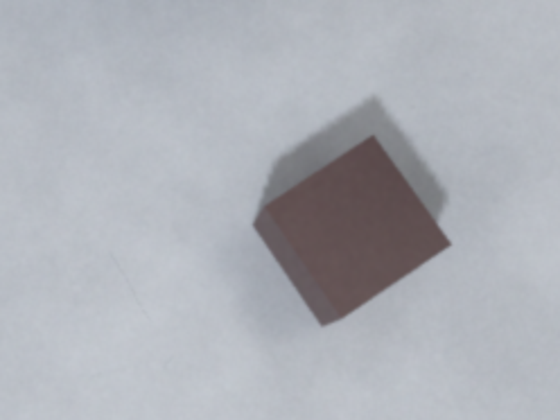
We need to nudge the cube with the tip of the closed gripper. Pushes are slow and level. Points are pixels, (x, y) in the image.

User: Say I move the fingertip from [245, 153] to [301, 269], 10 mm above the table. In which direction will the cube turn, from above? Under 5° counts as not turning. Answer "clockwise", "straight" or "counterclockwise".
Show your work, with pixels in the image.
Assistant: In the image, it goes mostly down.
The center of mass is at [346, 234]. Projected to the push's height, it's at [342, 237].
The push's line passes left of the center of mass.
Pushing down, left of the center of mass, turns it counterclockwise.
Answer: counterclockwise
